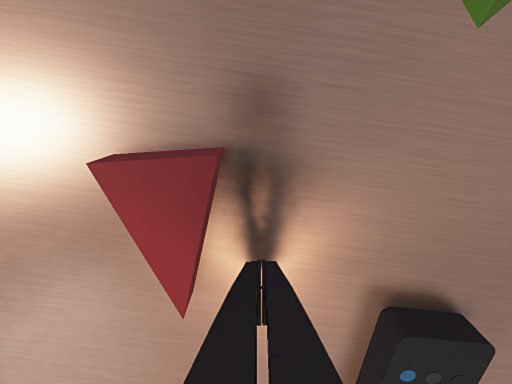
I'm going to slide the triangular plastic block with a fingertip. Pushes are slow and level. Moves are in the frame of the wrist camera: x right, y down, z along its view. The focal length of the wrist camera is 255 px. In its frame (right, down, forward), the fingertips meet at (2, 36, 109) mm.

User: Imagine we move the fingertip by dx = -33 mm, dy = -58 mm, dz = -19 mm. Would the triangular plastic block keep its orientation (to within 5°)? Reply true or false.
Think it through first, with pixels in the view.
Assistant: The push goes from (261, 276) to (169, 128).
In the view, it goes mostly up.
The center of mass is at (171, 211).
The push's line passes right of the center of mass.
Pushing up, right of the center of mass, turns it counterclockwise.
Answer: false

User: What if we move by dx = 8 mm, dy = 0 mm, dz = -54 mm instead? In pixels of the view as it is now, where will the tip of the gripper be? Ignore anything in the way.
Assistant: (303, 360)

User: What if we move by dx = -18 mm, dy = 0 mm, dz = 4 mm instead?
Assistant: (220, 273)

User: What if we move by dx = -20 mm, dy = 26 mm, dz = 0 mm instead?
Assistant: (213, 338)
